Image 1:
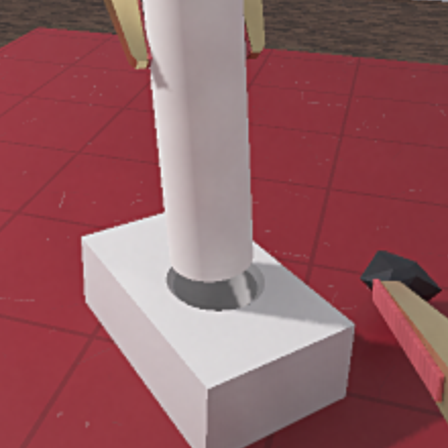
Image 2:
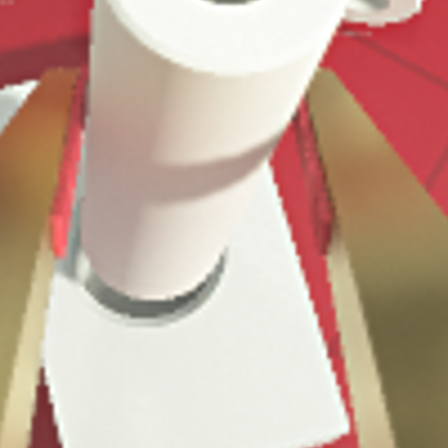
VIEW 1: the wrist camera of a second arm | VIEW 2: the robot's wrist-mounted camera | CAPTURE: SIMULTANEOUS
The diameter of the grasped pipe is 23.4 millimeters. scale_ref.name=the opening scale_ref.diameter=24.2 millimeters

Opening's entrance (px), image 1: (215, 279)
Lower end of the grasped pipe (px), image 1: (211, 255)
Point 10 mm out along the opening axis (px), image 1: (216, 250)
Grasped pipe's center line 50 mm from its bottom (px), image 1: (199, 90)
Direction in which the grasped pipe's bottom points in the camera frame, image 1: [0.08, 0.90, 0.44]
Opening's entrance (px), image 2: (143, 247)
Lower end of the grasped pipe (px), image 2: (152, 231)
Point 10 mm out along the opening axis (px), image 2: (142, 232)
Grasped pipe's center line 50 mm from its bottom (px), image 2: (180, 128)
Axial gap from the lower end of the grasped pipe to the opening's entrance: 8.9 mm
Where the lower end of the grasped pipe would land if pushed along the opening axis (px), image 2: (153, 244)
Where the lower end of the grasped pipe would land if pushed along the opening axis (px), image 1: (210, 281)
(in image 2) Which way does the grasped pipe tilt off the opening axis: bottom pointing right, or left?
Left
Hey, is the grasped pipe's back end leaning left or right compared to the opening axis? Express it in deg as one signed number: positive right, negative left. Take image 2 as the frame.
5
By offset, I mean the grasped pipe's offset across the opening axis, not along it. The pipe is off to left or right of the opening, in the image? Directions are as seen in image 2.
Right
